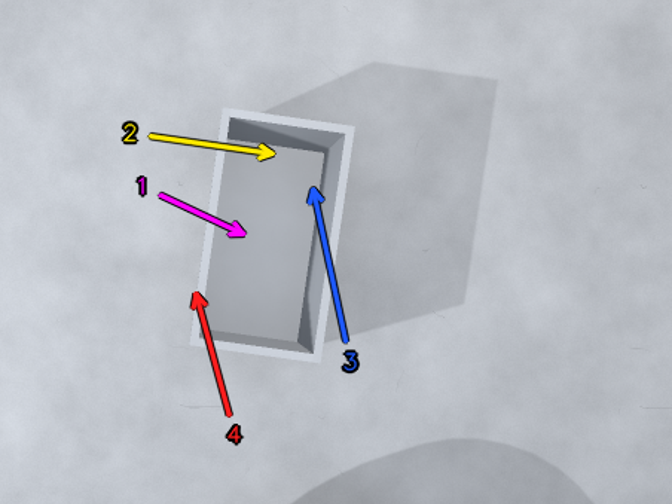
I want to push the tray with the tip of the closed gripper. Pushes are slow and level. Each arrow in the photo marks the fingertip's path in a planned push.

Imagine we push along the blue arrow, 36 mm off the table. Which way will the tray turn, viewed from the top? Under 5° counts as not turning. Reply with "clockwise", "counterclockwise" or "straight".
counterclockwise
